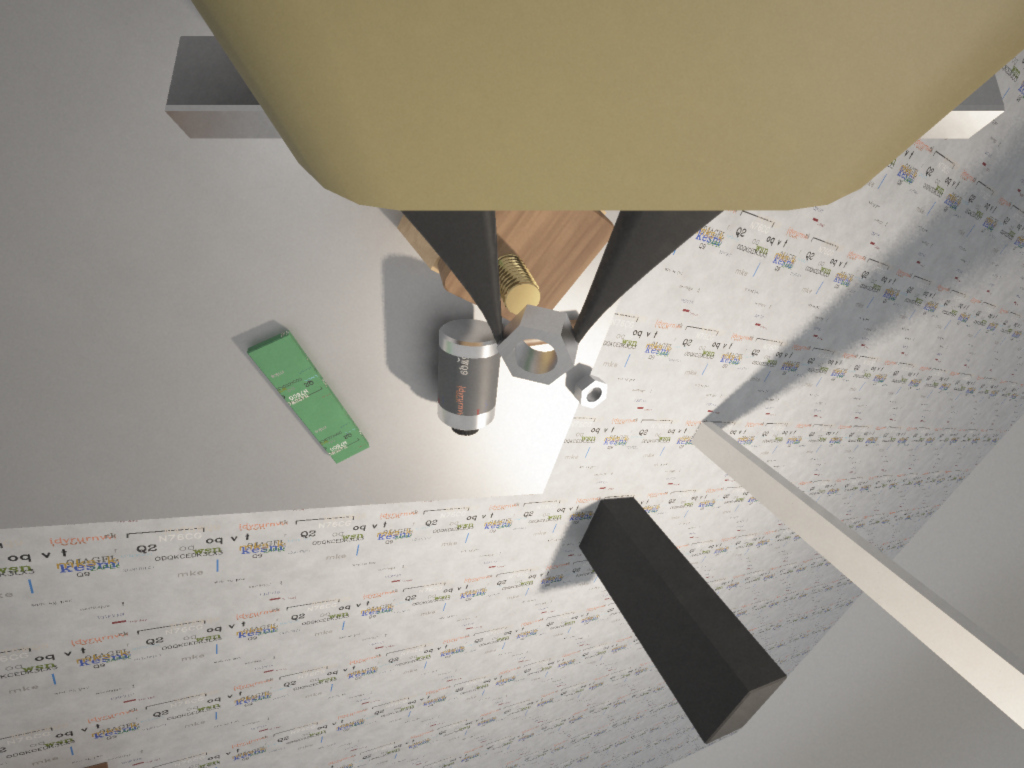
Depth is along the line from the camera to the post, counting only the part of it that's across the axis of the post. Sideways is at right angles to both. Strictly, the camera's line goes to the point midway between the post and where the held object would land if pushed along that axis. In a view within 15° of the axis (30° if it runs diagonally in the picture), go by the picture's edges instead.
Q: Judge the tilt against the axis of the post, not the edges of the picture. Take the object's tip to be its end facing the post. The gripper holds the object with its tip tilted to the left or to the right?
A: The tip is tilted to the right.

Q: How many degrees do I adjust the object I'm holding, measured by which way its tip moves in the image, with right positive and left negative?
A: -26.3°

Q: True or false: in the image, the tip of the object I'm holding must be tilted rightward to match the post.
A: False

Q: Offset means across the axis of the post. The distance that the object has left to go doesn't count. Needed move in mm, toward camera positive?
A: 6 mm
